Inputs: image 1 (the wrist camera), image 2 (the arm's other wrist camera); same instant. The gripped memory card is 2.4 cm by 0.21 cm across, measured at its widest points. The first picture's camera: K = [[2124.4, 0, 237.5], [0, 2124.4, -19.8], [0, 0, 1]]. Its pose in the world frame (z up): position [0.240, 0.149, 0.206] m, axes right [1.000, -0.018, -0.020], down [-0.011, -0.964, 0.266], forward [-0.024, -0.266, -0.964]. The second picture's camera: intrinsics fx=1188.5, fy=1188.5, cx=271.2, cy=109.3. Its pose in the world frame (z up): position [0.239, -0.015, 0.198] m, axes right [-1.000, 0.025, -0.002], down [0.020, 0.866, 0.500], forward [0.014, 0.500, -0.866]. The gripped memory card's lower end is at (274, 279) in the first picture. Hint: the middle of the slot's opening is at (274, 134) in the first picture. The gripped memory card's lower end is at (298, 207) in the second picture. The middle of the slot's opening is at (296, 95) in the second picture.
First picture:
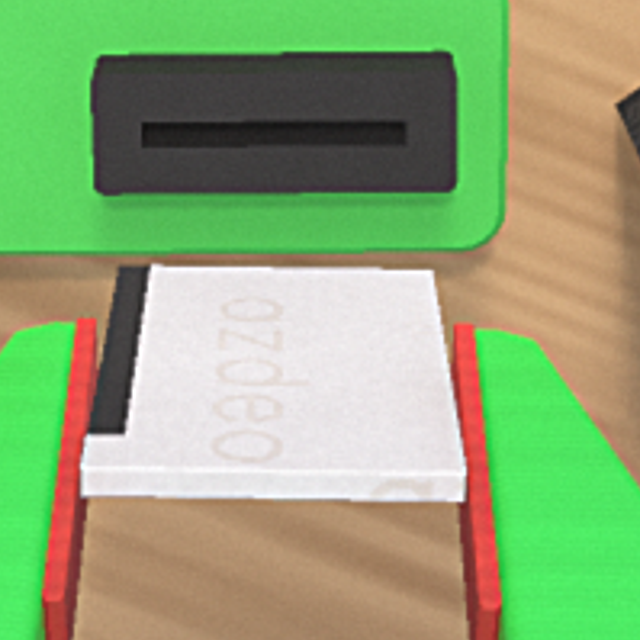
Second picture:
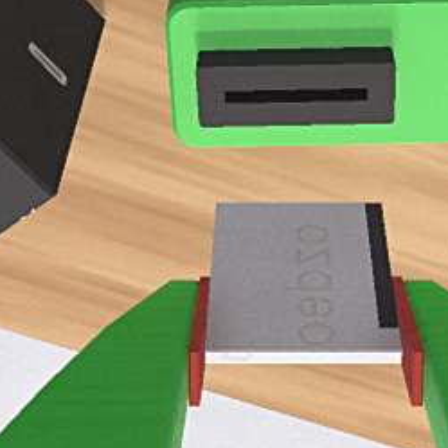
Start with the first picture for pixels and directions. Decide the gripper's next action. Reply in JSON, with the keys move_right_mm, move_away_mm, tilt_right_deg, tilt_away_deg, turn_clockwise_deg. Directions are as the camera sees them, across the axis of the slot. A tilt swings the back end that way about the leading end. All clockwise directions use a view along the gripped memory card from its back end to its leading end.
{"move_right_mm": -0.2, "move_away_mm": 0.0, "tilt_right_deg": 0, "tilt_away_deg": 0, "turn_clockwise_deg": -1}
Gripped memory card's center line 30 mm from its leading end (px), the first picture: (273, 470)
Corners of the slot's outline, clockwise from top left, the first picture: (141, 122), (407, 119), (407, 145), (142, 148)
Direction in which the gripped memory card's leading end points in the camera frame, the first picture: [0.02, -0.27, 0.96]
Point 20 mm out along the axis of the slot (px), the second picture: (298, 159)
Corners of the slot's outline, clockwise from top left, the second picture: (223, 91), (368, 88), (368, 100), (224, 103)
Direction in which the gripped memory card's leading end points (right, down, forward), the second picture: [0.00, -0.50, 0.87]
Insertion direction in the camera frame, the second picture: [0.00, -0.50, 0.87]
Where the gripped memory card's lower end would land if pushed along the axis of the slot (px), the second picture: (295, 95)
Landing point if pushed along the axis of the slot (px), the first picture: (276, 134)
